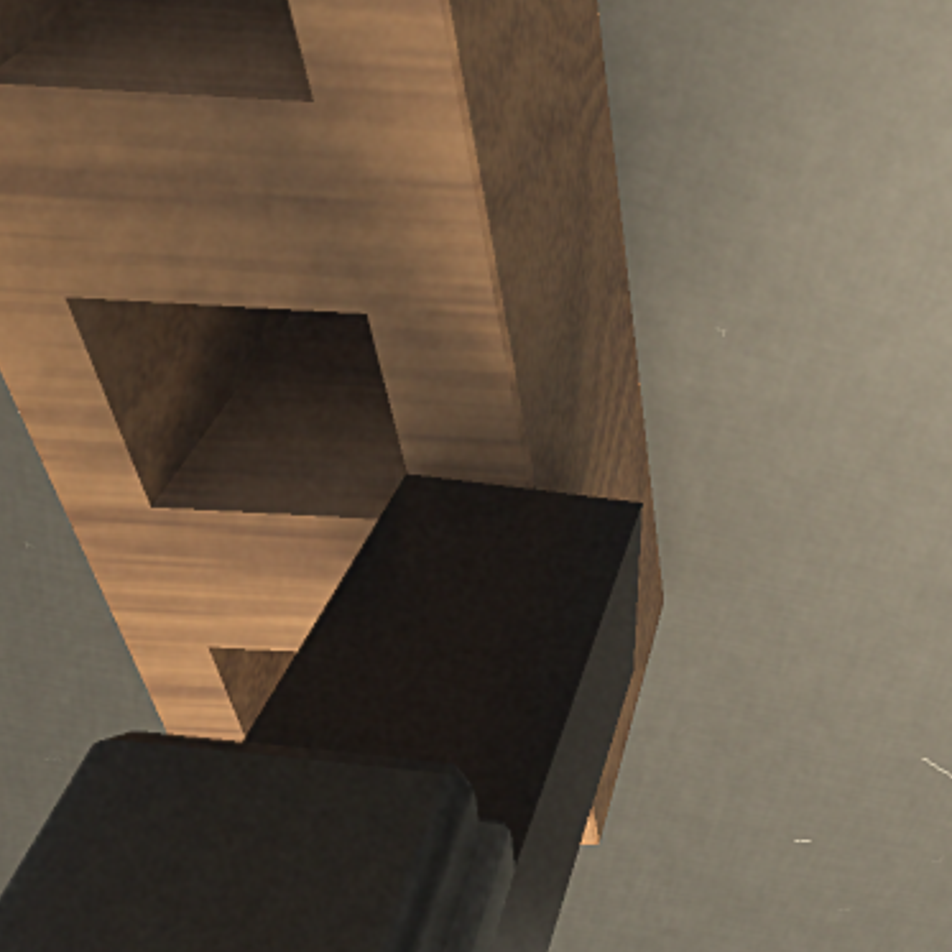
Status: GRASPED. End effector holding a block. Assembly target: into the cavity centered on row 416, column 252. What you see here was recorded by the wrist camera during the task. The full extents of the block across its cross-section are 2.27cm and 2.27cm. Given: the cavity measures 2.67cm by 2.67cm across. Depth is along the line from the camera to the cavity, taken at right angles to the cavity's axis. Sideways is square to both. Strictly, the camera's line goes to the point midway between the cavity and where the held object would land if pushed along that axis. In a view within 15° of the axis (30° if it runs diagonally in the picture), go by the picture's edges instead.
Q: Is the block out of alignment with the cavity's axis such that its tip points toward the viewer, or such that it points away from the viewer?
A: Away
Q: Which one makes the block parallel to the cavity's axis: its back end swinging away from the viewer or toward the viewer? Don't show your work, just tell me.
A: Away
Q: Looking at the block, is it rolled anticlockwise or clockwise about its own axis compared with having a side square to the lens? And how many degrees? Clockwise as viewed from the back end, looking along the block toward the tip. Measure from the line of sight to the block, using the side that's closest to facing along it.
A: 17 deg anticlockwise
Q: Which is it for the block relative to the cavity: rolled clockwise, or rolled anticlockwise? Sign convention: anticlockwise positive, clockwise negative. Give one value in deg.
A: -6
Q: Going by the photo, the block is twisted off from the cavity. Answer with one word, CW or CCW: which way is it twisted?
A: CW
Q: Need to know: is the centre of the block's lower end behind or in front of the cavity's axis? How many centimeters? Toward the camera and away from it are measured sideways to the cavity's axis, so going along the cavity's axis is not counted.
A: 0.46 cm behind
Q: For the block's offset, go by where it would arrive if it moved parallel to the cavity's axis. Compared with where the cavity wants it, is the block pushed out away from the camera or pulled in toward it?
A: Pushed out
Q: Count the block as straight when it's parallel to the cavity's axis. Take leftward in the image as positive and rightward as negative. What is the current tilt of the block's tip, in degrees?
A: -3°
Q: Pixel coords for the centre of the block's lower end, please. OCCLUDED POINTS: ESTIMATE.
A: [527, 570]
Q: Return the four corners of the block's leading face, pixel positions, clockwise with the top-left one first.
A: [418, 475], [635, 502], [627, 657], [425, 634]
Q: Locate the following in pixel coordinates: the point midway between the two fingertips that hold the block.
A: [347, 937]
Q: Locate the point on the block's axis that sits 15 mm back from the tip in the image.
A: [476, 687]
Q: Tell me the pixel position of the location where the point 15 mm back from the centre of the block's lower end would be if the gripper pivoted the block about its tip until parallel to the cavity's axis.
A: [477, 700]
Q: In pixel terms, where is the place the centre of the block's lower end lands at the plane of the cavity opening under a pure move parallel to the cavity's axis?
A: [531, 559]
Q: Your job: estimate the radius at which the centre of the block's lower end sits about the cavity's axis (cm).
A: 3.00
